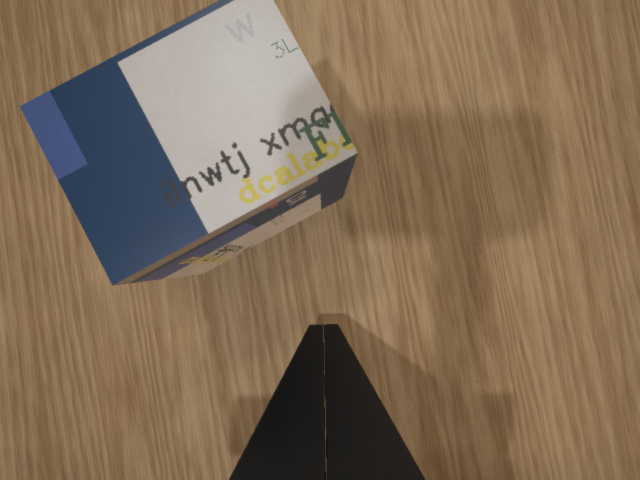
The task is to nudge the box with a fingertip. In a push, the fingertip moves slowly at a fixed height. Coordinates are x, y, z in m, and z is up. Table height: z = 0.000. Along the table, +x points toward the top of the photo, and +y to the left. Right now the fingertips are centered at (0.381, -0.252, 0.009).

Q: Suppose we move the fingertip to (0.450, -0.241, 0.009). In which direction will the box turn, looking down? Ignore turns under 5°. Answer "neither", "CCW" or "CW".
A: CCW
